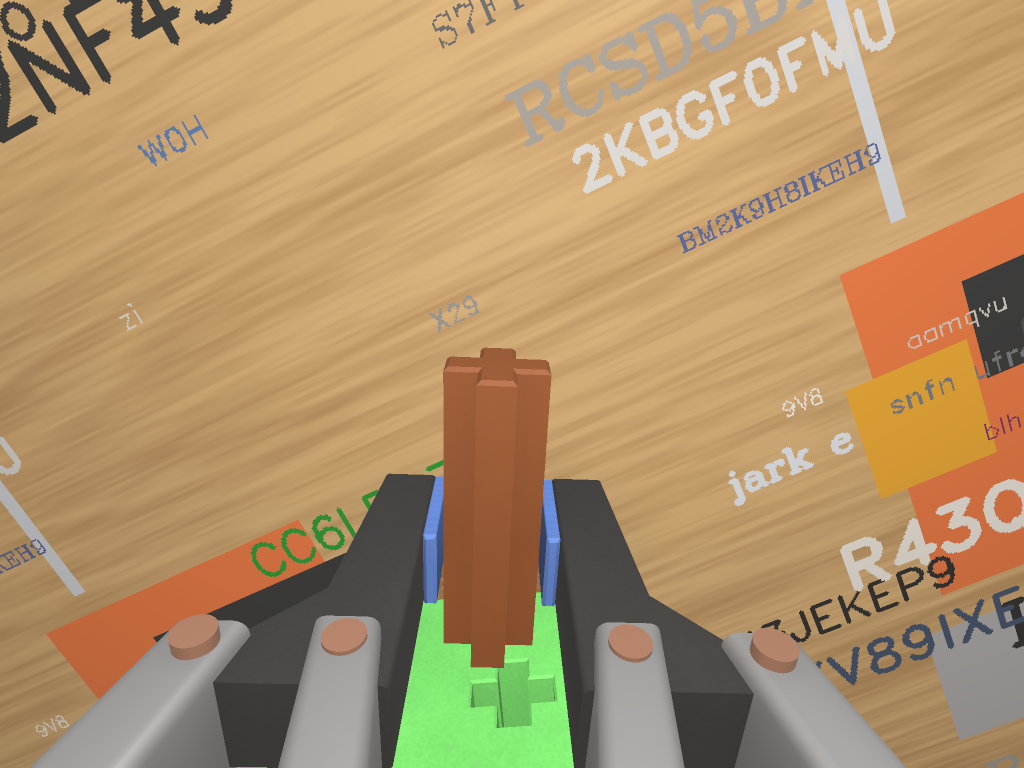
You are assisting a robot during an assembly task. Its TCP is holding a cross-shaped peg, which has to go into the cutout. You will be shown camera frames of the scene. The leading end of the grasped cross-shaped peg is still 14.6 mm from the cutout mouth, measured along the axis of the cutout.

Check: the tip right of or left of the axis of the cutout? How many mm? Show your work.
Tip at (488, 634), cutout at (512, 690)
Gap along the axis ≈ 14.6 mm
Pushed straight in, it lands at (495, 702)
Its miss has a component of 18.2 px left
Scale that way ≈ 5.4 px/mm
Offset = 18.2 / 5.4 = 3.4 mm
=> Left, 3.4 mm
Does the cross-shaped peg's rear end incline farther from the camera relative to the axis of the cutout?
No
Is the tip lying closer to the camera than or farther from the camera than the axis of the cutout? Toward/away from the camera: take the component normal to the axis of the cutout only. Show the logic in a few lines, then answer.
Tip at (488, 634), cutout at (512, 690)
Gap along the axis ≈ 14.6 mm
Pushed straight in, it lands at (495, 702)
Its miss has a component of 9.4 px closer to the camera
Scale that way ≈ 4.17 px/mm
Offset = 9.4 / 4.17 = 2.3 mm
=> Closer
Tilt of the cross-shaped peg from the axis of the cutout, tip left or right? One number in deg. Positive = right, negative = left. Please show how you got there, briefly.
Tip at (488, 634)
50 mm back along its center line: (497, 369)
If it were straight, that would be at (460, 359)
The difference has a component of 35.8 px right
At about 6.66 px/mm, that's 35.8 / 6.66 = 5.4 mm
Its rear end leans asin(5.4 / 50) = 6° that way, so its tip points left
=> -6
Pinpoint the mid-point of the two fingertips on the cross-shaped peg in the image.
(492, 507)
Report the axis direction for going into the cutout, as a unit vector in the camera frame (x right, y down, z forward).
[0.08, 0.96, 0.26]
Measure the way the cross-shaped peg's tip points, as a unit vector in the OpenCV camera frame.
[-0.04, 0.93, 0.36]
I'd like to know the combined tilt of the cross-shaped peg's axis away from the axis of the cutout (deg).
9 deg
